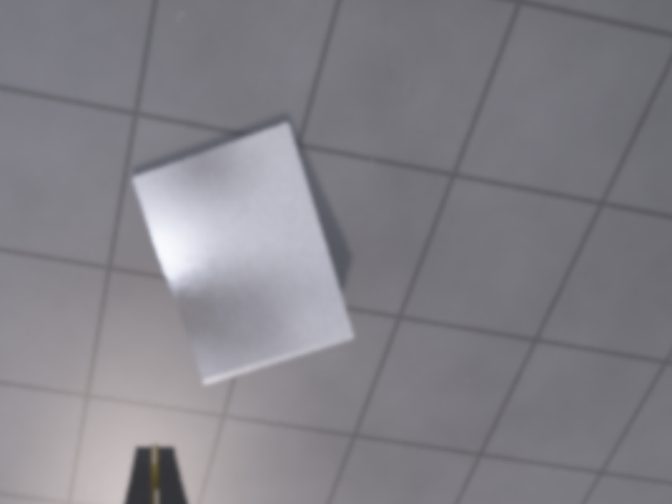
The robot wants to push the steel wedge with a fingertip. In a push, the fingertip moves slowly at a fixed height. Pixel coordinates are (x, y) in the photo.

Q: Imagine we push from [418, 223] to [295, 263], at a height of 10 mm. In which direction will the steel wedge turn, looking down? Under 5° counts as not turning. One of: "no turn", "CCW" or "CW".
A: no turn
